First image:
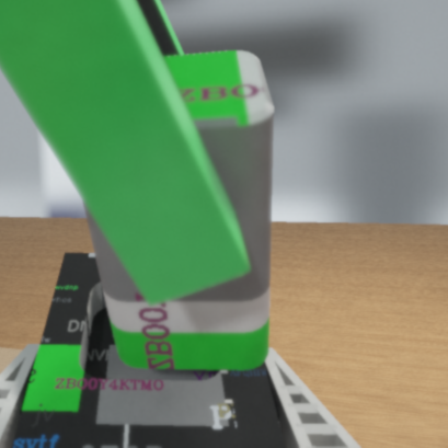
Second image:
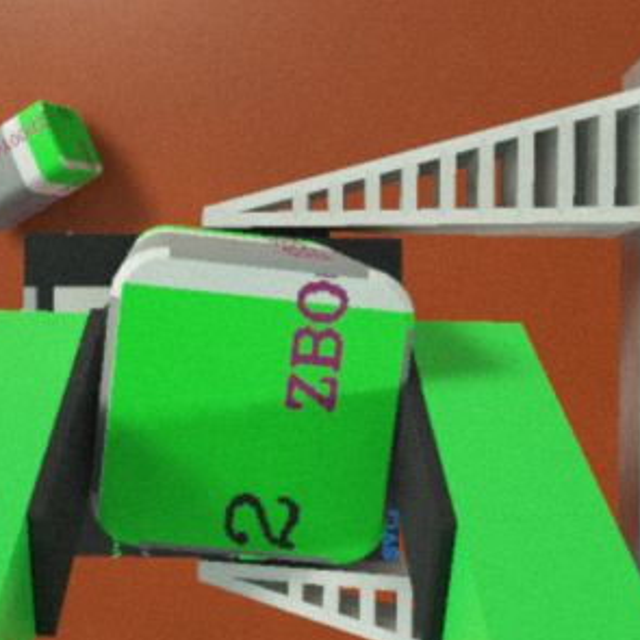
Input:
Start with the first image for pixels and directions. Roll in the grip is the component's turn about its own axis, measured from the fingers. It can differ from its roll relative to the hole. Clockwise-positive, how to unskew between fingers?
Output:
-5°
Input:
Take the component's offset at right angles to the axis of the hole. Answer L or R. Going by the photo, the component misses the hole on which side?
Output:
R
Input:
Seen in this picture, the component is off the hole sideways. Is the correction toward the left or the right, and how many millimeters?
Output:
Toward the left, 9.8 mm
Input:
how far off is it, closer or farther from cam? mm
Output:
closer, 4.2 mm
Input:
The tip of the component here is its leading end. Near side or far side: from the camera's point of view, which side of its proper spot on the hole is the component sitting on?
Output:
Near side
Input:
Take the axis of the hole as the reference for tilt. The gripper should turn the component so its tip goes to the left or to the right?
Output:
So the tip goes to the left.
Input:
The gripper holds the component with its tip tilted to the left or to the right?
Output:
The tip is tilted to the right.
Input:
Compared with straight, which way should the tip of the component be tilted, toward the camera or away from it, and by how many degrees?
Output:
Toward the camera, 4°
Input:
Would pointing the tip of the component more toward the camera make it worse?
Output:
No
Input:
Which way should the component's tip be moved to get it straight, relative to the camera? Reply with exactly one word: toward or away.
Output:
toward
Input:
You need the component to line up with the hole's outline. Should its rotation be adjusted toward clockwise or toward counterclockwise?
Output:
It should be adjusted toward counterclockwise.
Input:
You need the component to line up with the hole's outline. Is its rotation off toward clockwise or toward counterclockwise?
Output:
It's off toward clockwise.
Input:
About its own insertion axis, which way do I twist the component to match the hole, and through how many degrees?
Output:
Counterclockwise, through 5 degrees.
